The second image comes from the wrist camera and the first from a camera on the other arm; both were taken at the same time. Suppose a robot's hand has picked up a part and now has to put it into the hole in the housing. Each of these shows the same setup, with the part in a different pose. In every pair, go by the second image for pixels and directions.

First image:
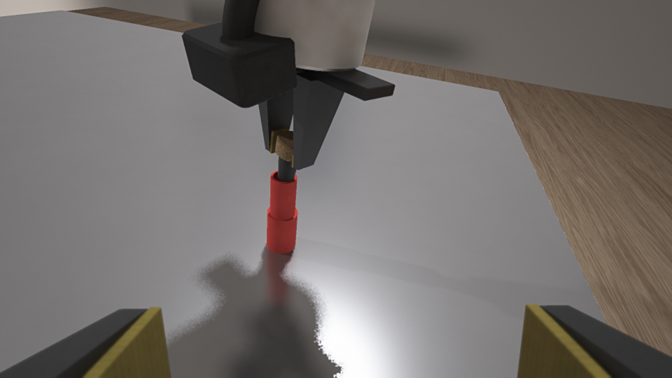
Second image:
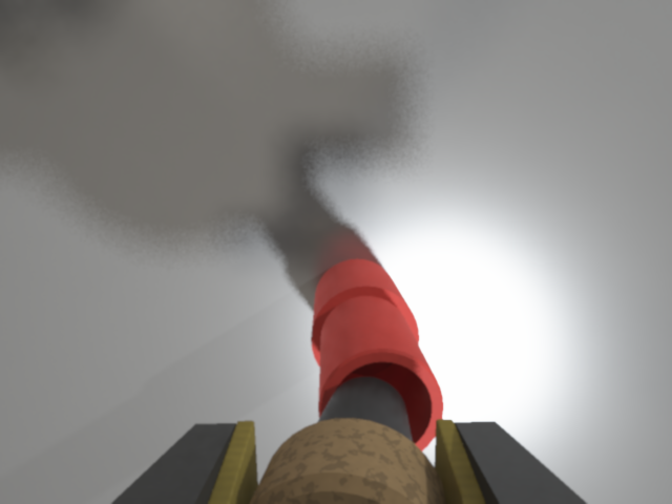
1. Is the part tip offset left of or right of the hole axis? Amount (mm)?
left, 2 mm
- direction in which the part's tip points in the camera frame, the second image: [0.14, -0.15, 0.98]

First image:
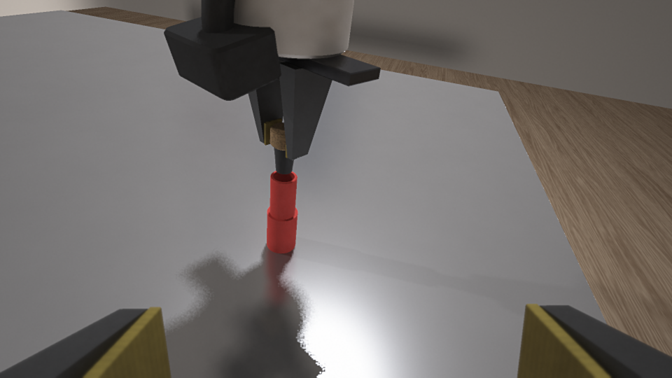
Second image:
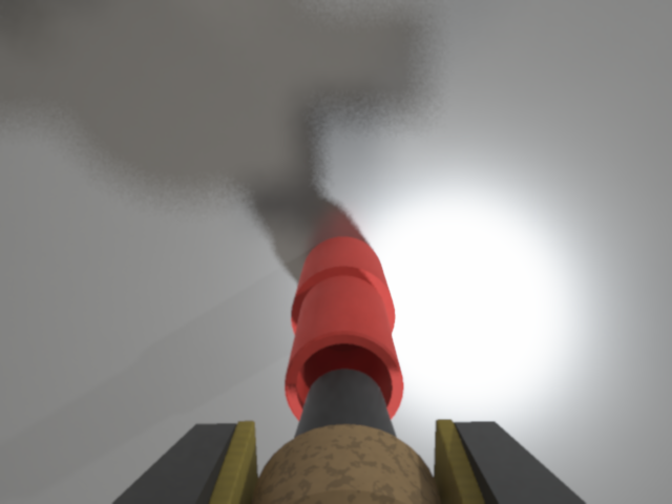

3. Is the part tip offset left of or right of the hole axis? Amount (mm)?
0 mm

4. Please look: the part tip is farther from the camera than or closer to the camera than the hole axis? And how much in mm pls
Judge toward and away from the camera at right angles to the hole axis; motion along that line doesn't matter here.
0 mm
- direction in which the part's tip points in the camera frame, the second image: [0.01, -0.22, 0.97]

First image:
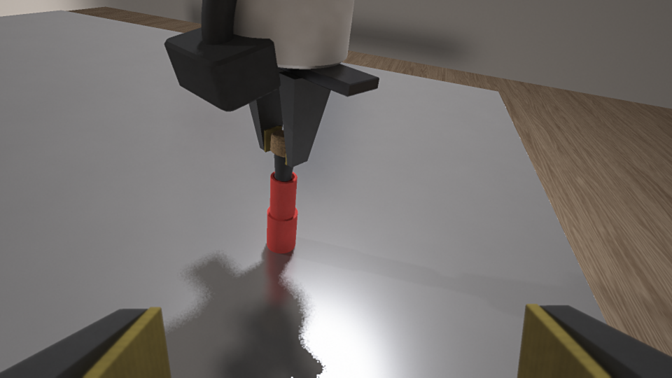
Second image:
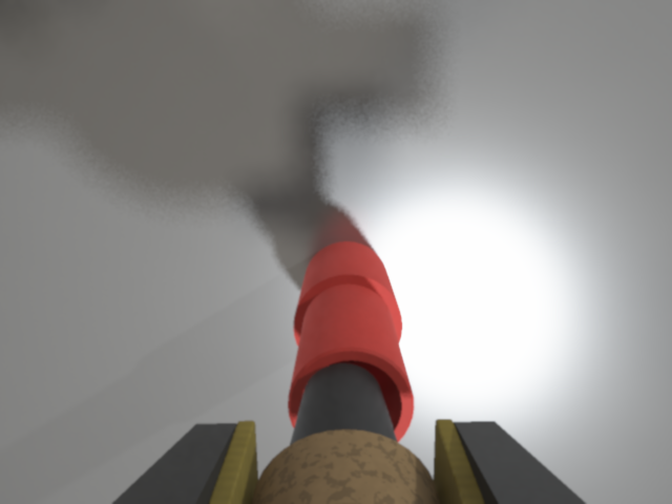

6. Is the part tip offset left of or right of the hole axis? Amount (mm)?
left, 1 mm

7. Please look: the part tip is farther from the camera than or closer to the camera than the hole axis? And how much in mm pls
closer, 2 mm
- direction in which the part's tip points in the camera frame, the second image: [0.00, -0.28, 0.96]

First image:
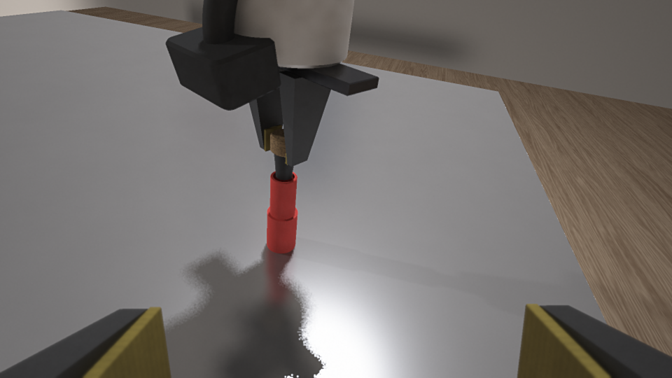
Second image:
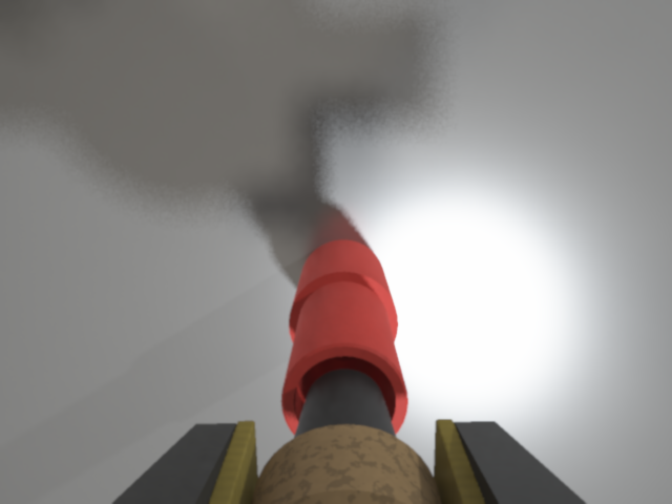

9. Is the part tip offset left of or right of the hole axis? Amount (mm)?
0 mm

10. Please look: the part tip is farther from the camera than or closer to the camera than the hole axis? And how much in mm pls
0 mm
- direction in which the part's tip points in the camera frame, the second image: [0.01, -0.22, 0.97]
